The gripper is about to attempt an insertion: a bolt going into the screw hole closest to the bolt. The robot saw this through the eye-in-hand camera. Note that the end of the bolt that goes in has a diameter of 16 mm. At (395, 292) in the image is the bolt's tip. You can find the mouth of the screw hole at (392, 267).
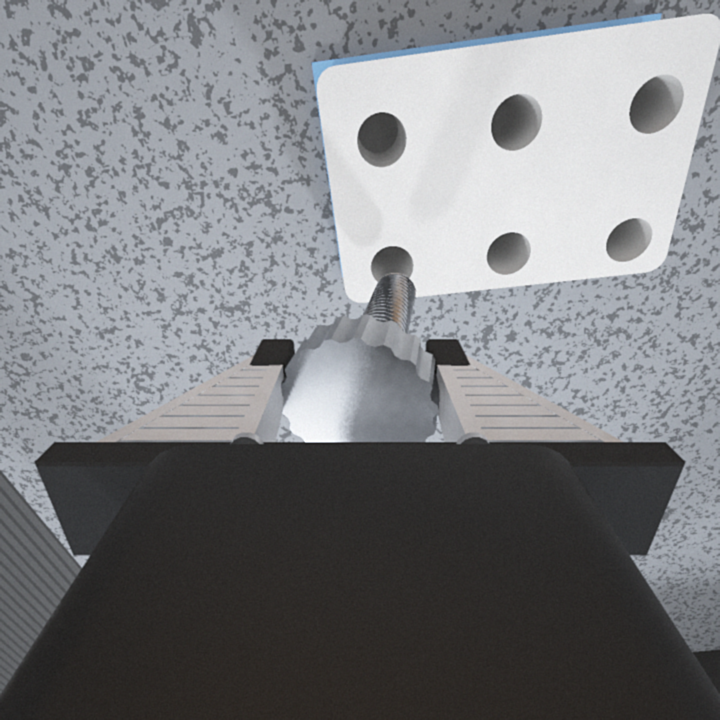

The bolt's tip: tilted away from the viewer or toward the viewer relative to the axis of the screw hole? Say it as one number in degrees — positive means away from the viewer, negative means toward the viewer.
3

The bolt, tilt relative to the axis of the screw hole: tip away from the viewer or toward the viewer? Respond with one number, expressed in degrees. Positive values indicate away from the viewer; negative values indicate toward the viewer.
3

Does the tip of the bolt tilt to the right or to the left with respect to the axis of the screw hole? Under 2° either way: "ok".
right

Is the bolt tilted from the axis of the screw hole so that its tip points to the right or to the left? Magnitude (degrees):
11° right

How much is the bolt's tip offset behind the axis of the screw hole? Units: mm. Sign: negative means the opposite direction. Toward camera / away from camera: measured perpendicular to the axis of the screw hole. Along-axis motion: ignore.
3.5

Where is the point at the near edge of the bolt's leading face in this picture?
(392, 273)

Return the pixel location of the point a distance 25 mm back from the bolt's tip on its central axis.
(386, 321)

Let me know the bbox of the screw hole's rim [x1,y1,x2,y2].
[370, 245, 413, 287]

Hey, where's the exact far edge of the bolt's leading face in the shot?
(398, 309)

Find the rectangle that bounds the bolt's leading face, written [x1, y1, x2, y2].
[376, 273, 415, 309]

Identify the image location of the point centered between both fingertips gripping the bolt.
(359, 355)

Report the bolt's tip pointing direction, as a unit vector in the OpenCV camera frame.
[0.20, -0.51, 0.84]

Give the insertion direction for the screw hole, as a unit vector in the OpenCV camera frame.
[0.00, -0.52, 0.85]

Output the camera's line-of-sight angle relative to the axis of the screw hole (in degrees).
20

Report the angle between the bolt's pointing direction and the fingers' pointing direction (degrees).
12

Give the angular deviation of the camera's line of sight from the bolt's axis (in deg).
23

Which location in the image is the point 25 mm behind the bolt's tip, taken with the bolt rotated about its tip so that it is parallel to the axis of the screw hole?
(401, 321)

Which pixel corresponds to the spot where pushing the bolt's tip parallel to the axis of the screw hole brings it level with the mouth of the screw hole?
(392, 275)
